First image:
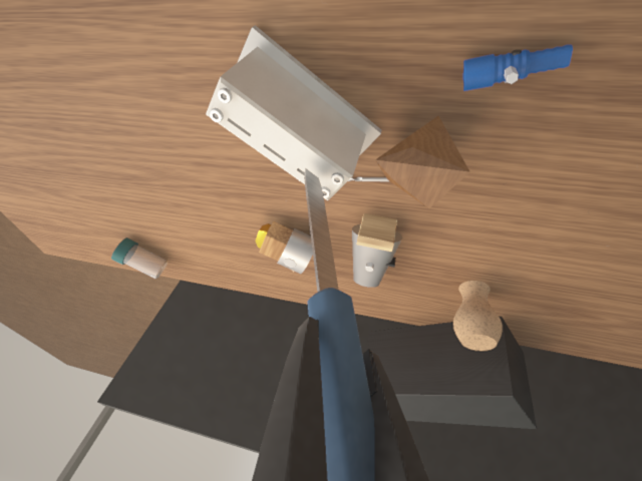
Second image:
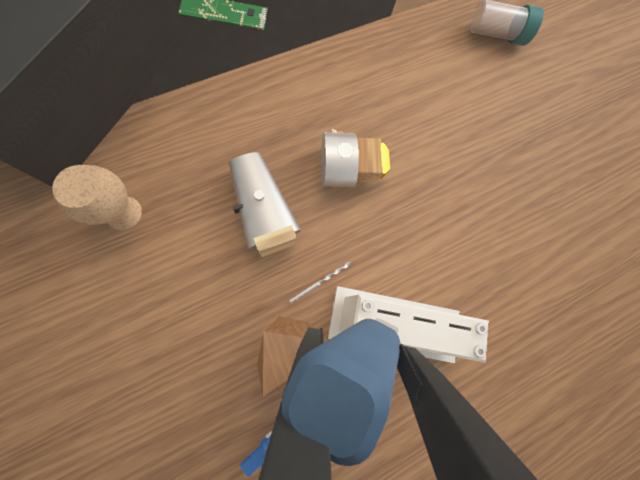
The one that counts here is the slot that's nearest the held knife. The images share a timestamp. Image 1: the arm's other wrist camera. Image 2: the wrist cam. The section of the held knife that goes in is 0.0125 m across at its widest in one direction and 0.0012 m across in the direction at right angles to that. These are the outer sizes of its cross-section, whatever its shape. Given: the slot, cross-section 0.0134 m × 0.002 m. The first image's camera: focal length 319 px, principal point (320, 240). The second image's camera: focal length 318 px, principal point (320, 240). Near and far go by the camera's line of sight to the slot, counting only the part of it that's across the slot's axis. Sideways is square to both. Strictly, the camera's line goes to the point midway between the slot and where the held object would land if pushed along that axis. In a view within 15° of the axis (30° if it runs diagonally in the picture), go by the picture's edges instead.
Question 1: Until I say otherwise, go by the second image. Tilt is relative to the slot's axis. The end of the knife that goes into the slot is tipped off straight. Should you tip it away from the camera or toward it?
toward
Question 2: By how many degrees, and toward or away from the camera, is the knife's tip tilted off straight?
21 degrees, away from the camera.
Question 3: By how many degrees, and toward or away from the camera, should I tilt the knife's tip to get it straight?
21 degrees, toward the camera.
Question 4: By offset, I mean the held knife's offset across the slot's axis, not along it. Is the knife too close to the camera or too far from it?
Too close
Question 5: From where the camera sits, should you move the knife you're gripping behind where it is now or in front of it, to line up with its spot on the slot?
Behind
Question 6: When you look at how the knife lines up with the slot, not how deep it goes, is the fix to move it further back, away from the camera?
Yes
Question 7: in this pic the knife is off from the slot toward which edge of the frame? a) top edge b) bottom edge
b
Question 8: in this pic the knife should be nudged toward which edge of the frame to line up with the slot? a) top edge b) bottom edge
a
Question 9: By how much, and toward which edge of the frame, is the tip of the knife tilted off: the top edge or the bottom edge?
5° toward the top edge
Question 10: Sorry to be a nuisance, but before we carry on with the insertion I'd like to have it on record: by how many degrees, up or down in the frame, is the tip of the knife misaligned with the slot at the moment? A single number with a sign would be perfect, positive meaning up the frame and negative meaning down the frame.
+5°
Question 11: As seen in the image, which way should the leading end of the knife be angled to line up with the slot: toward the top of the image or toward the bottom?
bottom
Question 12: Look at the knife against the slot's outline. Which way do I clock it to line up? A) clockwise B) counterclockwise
B
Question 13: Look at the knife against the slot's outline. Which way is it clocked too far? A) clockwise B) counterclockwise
A
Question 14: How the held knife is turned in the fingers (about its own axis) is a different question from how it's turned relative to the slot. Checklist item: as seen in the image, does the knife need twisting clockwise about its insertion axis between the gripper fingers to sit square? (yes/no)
No
